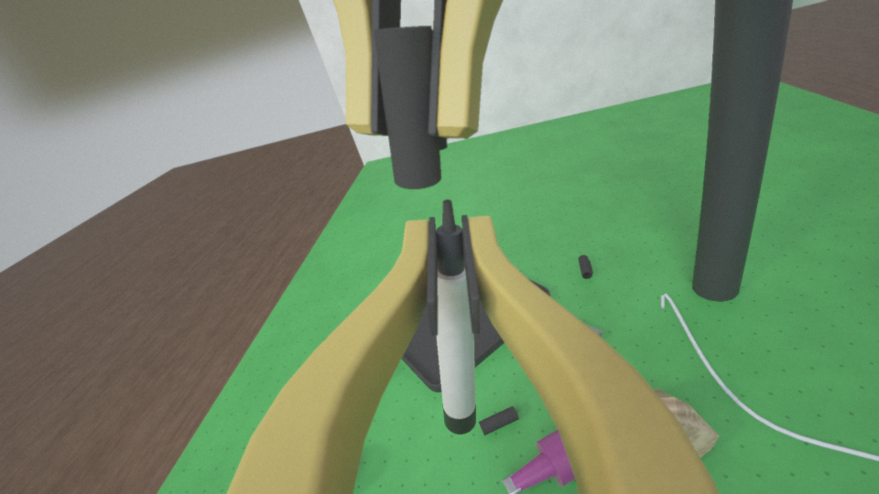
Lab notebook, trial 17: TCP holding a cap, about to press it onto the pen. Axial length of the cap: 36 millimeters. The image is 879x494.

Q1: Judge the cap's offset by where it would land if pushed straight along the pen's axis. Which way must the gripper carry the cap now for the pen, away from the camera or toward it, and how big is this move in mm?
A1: Away from the camera, 3.8 mm.
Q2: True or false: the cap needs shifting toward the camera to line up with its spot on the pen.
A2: False
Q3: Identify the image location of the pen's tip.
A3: (447, 201)
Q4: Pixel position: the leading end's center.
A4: (418, 180)
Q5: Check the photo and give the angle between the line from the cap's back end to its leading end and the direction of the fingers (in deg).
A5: 20.4 deg
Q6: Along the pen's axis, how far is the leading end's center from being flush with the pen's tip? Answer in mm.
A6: 8.9 mm
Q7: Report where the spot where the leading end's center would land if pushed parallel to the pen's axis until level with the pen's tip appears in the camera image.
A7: (420, 209)
